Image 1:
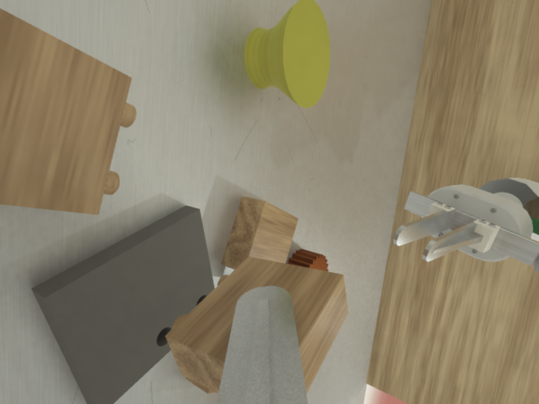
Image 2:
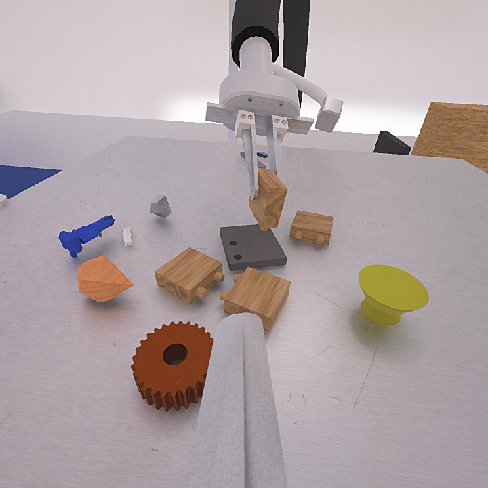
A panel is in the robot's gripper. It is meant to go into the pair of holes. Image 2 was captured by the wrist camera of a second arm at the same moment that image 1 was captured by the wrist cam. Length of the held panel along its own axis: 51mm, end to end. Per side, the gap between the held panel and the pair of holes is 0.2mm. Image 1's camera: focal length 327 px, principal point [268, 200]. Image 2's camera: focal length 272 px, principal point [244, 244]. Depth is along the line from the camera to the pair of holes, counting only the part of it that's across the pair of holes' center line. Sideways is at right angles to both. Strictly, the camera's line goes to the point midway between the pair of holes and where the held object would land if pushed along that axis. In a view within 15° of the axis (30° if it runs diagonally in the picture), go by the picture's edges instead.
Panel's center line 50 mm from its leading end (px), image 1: [317, 340]
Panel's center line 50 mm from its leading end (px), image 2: [270, 178]
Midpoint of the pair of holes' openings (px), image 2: [235, 249]
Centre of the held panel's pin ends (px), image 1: [203, 303]
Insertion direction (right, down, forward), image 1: [-0.83, -0.18, 0.53]
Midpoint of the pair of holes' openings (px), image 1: [184, 319]
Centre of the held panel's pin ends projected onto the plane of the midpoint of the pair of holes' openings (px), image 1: [159, 282]
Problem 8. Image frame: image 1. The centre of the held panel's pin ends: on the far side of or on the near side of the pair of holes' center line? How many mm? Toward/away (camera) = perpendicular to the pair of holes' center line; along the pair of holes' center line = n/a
Near side, 27.9 mm
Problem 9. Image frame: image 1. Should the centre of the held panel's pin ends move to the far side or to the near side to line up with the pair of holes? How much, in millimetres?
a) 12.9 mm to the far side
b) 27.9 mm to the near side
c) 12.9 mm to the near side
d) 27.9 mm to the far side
d
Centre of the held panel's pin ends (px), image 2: [260, 222]
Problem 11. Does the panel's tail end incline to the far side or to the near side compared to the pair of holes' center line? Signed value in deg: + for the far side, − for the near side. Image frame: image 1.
-5
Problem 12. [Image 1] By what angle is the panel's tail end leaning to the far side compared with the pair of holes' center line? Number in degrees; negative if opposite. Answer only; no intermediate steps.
-5
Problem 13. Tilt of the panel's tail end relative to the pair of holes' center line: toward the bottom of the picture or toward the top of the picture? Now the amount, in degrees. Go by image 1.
Up, 5°
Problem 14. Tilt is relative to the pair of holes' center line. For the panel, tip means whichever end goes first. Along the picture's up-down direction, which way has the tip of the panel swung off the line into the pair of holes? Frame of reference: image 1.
Downward
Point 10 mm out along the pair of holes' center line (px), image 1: [198, 326]
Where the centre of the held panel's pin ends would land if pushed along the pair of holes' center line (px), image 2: [258, 243]
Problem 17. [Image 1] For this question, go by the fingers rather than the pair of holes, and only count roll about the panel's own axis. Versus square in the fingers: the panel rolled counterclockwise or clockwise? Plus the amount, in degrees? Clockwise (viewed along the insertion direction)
Counterclockwise, 6°
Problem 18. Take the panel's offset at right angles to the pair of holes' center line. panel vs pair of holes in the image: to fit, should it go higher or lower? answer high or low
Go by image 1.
low
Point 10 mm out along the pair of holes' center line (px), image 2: [235, 242]
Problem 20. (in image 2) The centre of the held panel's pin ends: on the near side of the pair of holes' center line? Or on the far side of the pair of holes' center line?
Far side
